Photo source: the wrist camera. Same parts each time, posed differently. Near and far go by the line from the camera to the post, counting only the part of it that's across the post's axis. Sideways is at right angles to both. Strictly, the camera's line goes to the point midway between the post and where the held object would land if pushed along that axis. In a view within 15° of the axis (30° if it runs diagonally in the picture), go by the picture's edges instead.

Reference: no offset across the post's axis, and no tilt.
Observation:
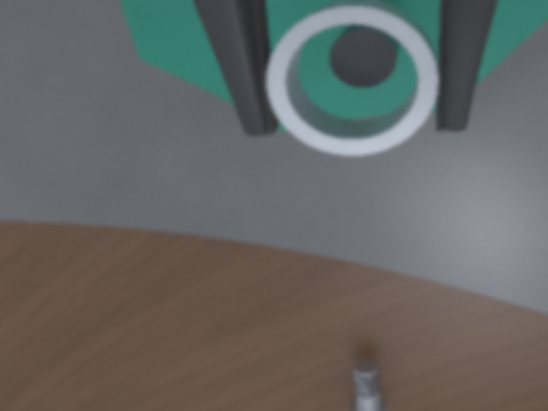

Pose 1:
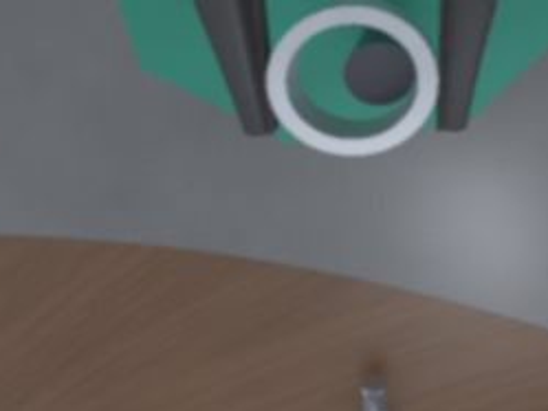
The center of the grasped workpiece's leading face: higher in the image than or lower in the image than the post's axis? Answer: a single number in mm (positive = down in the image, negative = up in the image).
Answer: -2
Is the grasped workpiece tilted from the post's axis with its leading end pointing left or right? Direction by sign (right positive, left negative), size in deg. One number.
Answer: 0
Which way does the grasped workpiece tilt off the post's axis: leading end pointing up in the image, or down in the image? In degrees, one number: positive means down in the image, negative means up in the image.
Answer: 0
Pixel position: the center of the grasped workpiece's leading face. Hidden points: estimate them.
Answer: [358, 68]
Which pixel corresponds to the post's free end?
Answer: [379, 74]
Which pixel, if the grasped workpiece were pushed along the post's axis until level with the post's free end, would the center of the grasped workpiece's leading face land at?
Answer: [358, 67]
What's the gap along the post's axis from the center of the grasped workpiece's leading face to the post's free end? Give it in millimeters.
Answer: Unclear when looking along the axis: about 0 to 3 mm. A side view would help.

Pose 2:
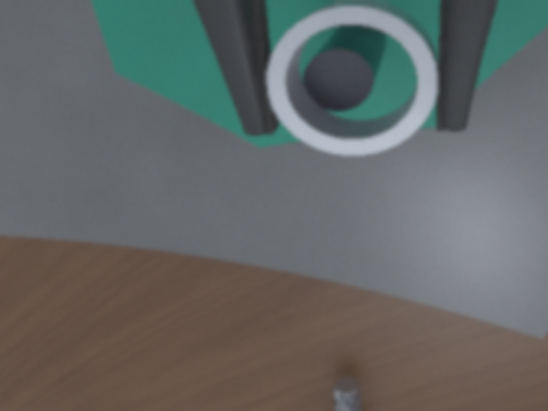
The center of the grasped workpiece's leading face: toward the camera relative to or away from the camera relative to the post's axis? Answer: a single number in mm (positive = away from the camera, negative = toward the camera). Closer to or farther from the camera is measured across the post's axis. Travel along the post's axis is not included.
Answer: -4
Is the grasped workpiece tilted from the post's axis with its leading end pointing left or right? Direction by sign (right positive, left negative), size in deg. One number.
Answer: 1
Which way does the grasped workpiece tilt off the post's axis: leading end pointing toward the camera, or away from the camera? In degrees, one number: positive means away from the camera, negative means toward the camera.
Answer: -1
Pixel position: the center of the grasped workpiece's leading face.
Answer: [359, 68]
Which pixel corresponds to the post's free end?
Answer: [337, 81]
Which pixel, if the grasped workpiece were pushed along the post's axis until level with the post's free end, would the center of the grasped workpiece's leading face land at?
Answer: [359, 67]
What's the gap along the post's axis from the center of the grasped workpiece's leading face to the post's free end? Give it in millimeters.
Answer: 0 mm
